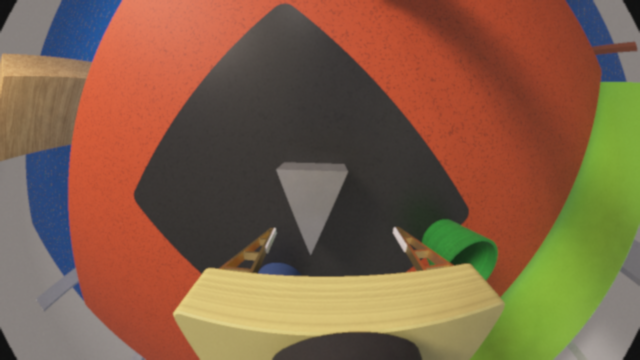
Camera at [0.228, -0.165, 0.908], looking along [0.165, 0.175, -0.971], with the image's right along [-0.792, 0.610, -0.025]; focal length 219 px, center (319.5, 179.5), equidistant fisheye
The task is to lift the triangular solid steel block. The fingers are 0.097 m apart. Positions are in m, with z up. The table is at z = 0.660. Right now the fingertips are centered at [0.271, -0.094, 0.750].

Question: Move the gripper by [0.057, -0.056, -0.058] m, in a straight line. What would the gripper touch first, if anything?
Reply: The triangular solid steel block

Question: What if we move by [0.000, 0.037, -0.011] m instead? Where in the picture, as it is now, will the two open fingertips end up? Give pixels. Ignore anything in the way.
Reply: [305, 254] and [408, 251]

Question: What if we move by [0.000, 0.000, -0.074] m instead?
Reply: [289, 201] and [375, 200]

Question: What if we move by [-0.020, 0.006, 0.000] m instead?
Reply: [299, 223] and [415, 221]

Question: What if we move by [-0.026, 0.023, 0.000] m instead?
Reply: [317, 234] and [429, 230]
